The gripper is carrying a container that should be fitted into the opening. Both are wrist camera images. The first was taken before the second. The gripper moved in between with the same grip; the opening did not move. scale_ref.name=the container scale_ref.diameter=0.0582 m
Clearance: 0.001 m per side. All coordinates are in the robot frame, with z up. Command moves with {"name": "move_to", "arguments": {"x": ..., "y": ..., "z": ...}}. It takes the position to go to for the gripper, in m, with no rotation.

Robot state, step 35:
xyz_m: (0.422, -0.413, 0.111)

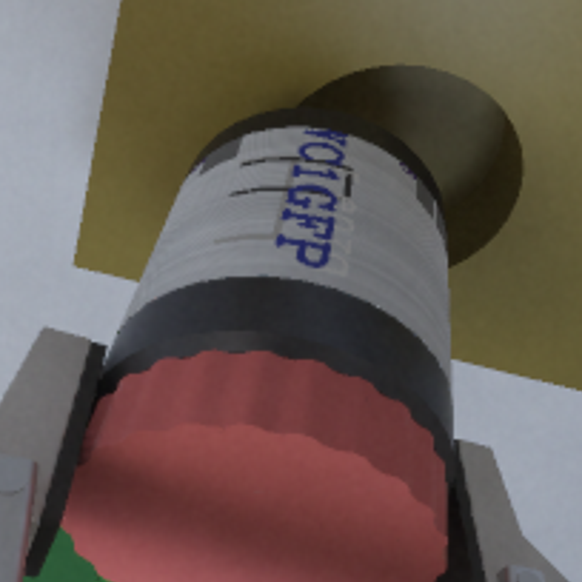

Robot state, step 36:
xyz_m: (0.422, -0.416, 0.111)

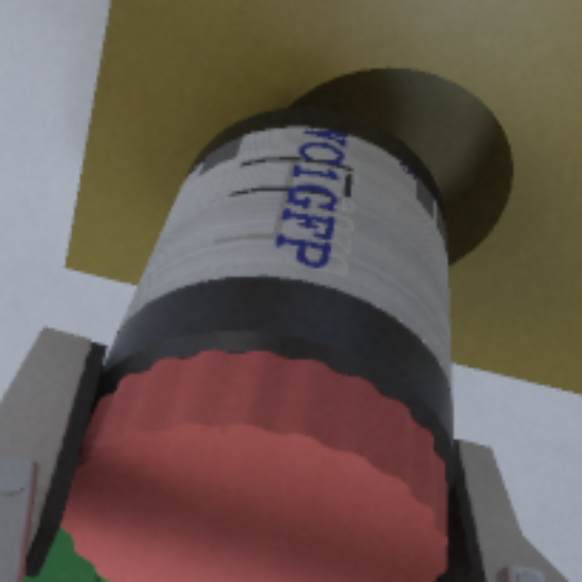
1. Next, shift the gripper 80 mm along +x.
{"name": "move_to", "arguments": {"x": 0.502, "y": -0.416, "z": 0.111}}
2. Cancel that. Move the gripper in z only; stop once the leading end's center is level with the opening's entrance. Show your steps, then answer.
Now at (0.422, -0.416, 0.111)
Move by (0.000, 0.000, -0.012)
x: 0.422 + 0.000 = 0.422
y: -0.416 + 0.000 = -0.416
z: 0.111 - 0.012 = 0.099
=> {"name": "move_to", "arguments": {"x": 0.422, "y": -0.416, "z": 0.099}}
